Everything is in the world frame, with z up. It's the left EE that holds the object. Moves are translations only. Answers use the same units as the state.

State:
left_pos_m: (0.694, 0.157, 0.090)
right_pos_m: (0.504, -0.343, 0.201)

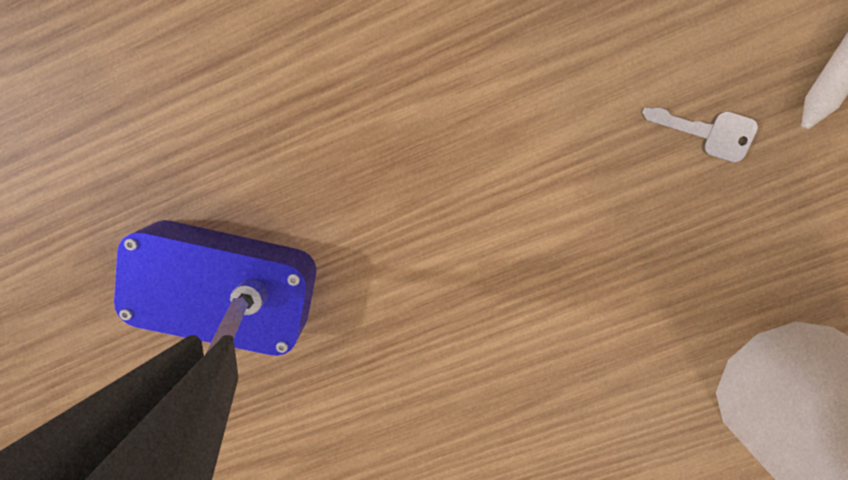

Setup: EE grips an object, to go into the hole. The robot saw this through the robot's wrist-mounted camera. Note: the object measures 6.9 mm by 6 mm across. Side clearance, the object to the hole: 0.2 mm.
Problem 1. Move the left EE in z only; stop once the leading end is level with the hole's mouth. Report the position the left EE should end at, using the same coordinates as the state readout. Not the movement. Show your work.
Now at (0.694, 0.157, 0.090)
Move by (0.000, 0.000, -0.007)
x: 0.694 + 0.000 = 0.694
y: 0.157 + 0.000 = 0.157
z: 0.090 - 0.007 = 0.083
Answer: (0.694, 0.157, 0.083)
